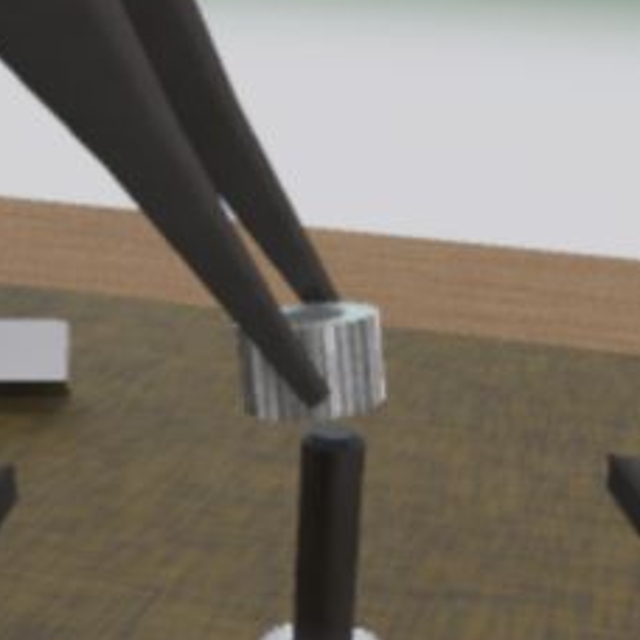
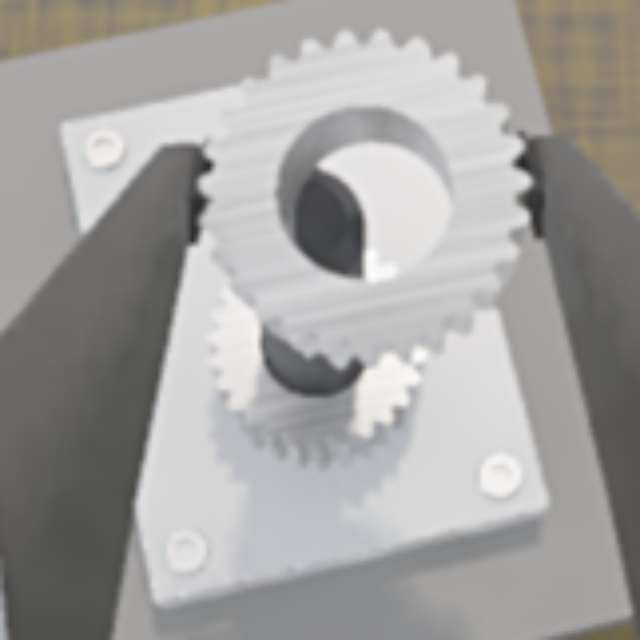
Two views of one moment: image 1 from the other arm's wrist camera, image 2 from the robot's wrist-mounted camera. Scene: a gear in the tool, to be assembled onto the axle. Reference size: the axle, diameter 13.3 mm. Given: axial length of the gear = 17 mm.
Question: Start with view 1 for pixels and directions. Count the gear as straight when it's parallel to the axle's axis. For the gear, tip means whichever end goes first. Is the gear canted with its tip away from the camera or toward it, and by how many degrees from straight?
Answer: Tip toward the camera, 4°
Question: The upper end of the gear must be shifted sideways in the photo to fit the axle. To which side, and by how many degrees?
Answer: Right, 8°
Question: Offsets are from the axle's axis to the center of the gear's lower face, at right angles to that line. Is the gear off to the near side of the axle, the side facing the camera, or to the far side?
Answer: near
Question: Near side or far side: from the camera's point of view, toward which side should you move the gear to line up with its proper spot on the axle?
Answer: Far side
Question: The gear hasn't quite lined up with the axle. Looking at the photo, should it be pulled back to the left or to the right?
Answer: It should be pulled back to the right.
